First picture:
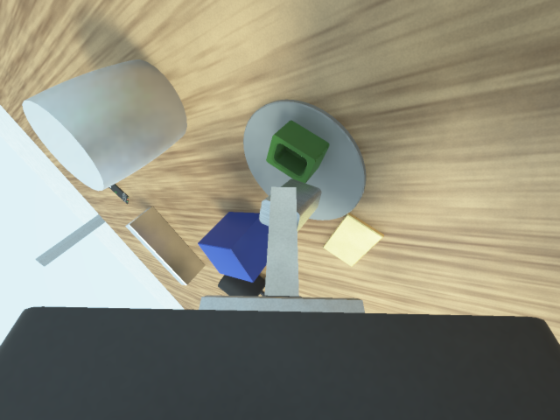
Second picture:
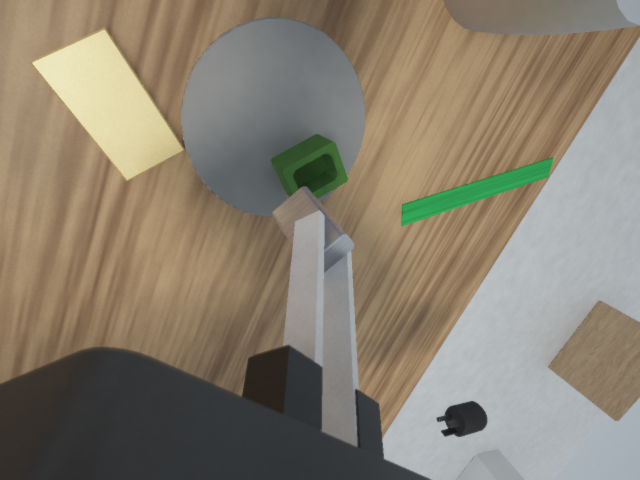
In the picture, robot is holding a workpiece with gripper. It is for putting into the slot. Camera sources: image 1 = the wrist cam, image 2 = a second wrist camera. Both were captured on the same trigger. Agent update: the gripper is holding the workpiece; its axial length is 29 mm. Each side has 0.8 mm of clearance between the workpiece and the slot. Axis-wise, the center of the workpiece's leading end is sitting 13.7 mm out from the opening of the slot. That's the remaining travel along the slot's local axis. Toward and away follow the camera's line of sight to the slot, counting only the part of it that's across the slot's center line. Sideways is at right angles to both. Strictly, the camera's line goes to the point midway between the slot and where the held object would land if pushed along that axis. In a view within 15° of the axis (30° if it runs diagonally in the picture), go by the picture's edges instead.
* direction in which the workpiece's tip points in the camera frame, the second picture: [-0.51, -0.66, 0.55]
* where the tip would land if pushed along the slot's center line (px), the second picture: (282, 194)

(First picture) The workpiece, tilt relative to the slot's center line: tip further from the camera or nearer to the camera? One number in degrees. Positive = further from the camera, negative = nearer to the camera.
19

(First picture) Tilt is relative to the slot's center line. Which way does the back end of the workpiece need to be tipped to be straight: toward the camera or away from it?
The back end needs to be tipped away from the camera.
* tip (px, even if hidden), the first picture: (303, 193)
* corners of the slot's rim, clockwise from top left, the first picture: (277, 142), (308, 161), (300, 178), (271, 160)
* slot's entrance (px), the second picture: (316, 175)
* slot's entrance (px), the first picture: (289, 160)
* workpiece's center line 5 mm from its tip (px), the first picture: (299, 197)
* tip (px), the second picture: (293, 205)

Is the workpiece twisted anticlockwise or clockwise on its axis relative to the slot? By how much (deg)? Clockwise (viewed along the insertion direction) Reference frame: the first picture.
anticlockwise, 15 degrees
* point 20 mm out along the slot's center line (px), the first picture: (268, 182)
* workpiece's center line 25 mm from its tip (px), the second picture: (325, 247)
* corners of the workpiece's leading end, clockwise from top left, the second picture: (270, 213), (303, 185), (315, 198), (284, 224)
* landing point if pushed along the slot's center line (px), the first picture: (315, 178)
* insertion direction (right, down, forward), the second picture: [-0.41, -0.45, 0.80]

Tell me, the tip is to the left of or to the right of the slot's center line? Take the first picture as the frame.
right

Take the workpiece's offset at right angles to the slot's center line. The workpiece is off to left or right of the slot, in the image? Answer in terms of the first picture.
Right
